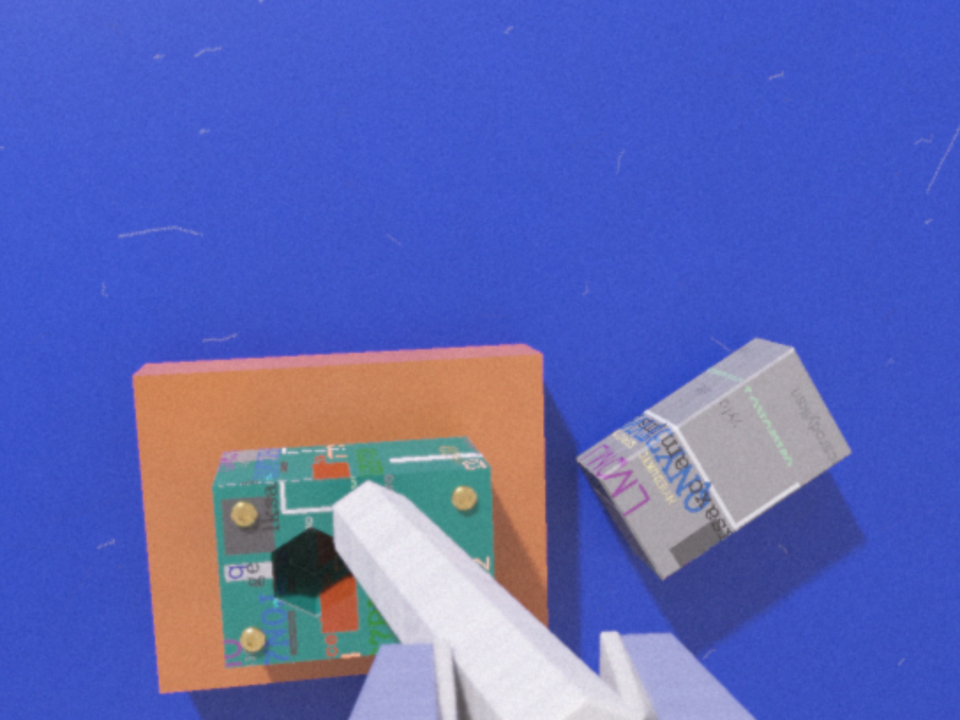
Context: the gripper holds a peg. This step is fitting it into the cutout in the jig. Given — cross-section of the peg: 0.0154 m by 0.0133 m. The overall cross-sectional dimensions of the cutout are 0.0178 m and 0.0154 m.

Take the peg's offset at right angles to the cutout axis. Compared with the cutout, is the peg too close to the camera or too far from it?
Too close
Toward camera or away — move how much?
11 mm away from the camera.
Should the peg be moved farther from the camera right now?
Yes
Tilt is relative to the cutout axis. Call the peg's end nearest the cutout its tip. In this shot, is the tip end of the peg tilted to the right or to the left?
It's tilted to the left.
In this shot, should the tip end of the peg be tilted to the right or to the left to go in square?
It should be tilted to the right.
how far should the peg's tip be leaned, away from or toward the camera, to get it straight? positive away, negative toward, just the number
+2°
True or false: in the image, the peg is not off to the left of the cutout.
True
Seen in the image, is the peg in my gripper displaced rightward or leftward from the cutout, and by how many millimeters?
Rightward, 11 mm
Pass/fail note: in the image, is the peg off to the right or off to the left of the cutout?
Off to the right
